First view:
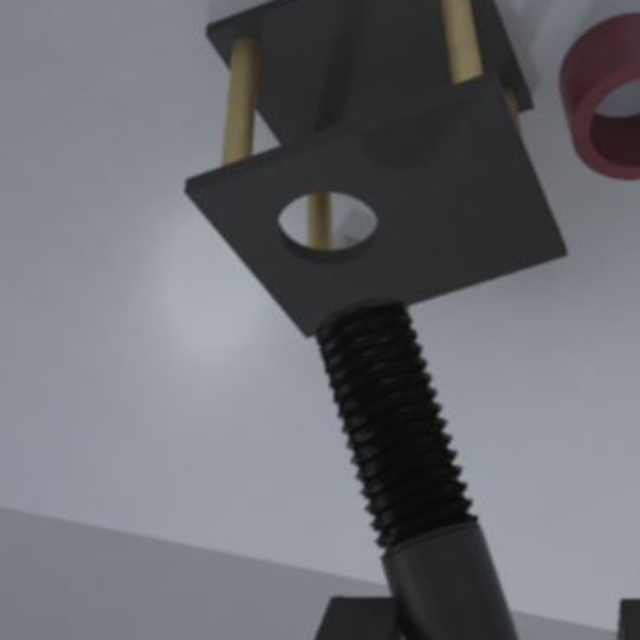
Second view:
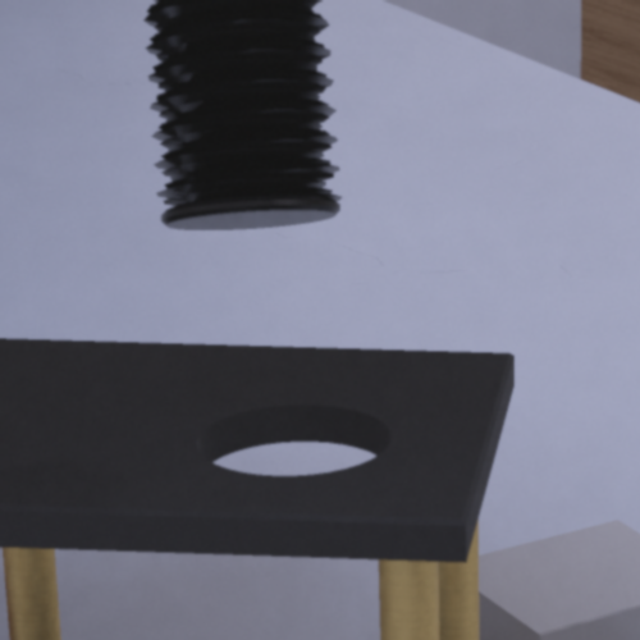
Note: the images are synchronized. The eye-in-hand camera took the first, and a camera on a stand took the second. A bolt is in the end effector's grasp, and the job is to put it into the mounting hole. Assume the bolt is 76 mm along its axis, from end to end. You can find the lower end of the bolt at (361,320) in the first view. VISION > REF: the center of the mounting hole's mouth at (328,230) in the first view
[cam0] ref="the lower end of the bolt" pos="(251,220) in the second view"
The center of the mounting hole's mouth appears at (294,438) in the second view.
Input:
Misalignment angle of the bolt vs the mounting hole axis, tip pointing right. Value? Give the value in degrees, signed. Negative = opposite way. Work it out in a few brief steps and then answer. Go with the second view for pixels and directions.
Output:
Tip at (251,220)
10 mm back along its center line: (243,105)
If it were straight, that would be at (247,107)
The difference has a component of 4.3 px left
At about 11.82 px/mm, that's 4.3 / 11.82 = 0.4 mm
Its rear end leans asin(0.4 / 10) = 2° that way, so its tip points right
=> 2

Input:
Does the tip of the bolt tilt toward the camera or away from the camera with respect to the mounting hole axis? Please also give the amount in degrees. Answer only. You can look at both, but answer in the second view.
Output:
22 degrees toward

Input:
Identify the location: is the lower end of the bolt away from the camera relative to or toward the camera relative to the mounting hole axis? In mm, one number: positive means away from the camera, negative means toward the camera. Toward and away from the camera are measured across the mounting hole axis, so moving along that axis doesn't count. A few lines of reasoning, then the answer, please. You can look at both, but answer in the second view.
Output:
The second view: tip at (251,220), mounting hole at (294,438)
The first view: tip at (361,320), mounting hole at (328,230)
Let g be the gap along the axis, d the offset away from the second view's camera, and s the offset to the right in the second view
s ≈ -3.0 mm
In the second view it looks 18.9 mm out along the axis: 0.93 g + 0.36 d = 18.9
In the first view it looks 5.0 mm across the axis (right is positive): 0.61 d - 0.79 s = 5.0
Solving: g = 18.7 mm, d = 4.3 mm
=> 4.3

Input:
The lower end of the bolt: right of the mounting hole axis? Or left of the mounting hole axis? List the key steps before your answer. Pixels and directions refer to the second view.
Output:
Tip at (251,220), mounting hole at (294,438)
Gap along the axis ≈ 18.6 mm
Pushed straight in, it lands at (259,422)
Its miss has a component of 34.1 px left
Scale that way ≈ 11.48 px/mm
Offset = 34.1 / 11.48 = 3.0 mm
=> Left
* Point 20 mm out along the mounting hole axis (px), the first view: (329,320)
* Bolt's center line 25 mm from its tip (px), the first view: (407,466)
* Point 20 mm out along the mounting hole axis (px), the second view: (286,218)
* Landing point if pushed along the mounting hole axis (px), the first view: (358,237)
